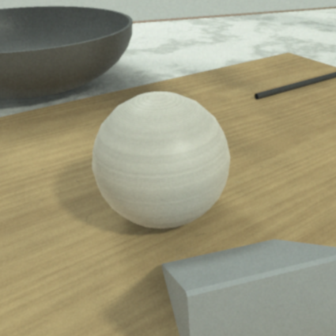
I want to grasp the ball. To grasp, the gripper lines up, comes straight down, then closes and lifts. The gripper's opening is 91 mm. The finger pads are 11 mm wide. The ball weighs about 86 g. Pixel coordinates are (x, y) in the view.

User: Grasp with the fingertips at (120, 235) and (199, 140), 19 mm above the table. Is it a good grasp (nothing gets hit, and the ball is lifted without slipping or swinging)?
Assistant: Yes
